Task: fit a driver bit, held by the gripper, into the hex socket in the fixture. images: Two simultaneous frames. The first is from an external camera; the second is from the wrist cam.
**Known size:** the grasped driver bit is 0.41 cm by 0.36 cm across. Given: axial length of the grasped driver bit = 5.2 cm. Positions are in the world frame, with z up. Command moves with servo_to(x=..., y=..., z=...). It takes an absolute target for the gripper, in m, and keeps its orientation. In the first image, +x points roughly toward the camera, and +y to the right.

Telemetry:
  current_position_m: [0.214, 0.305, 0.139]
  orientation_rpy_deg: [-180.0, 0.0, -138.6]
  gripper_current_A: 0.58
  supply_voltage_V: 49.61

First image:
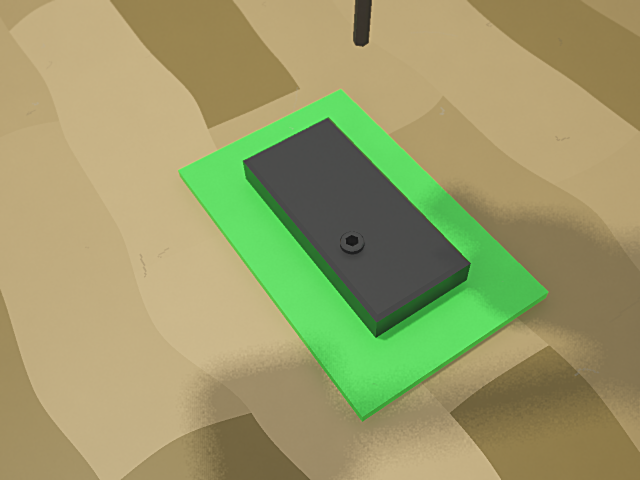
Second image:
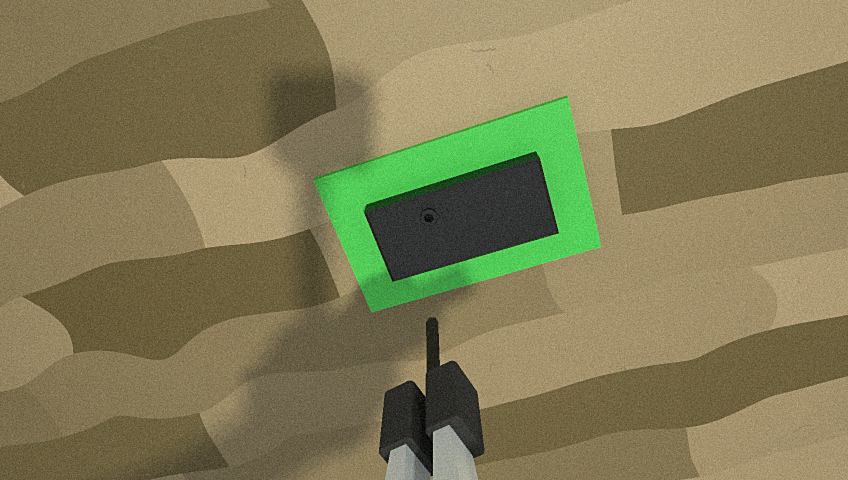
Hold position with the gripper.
servo_to(x=0.214, y=0.305, z=0.139)
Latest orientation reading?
[-180.0, 0.0, -138.6]
